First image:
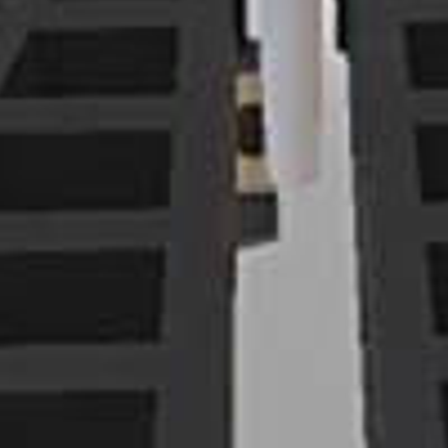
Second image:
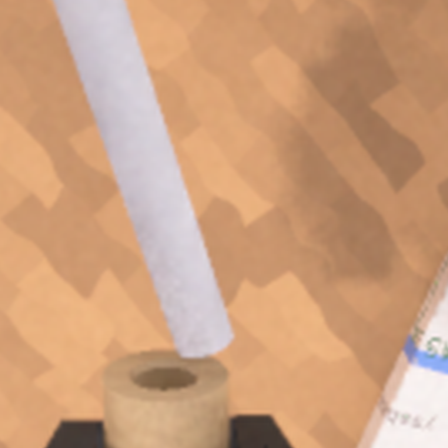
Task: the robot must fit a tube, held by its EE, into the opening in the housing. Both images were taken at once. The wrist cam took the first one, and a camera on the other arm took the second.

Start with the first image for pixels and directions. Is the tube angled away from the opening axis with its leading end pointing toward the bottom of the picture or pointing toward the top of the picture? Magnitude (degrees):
down, 16°

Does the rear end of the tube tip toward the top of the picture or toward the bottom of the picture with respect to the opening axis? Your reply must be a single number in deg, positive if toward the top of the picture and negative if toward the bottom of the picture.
16

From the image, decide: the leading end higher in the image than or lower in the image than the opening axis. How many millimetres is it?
lower, 4.6 mm

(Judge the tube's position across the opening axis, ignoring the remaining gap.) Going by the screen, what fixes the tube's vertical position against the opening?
Bring it higher

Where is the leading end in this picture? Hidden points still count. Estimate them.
(294, 165)

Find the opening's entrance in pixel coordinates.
(253, 129)

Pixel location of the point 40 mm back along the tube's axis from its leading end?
(291, 21)

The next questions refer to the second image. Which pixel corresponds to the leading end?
(205, 342)

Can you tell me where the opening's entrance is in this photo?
(165, 374)

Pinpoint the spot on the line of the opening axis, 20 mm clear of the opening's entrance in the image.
(160, 199)

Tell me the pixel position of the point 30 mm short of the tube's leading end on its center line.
(120, 93)

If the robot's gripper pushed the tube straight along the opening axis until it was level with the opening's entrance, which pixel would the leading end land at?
(205, 355)

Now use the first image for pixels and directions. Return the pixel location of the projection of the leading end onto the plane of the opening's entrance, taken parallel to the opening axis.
(293, 166)
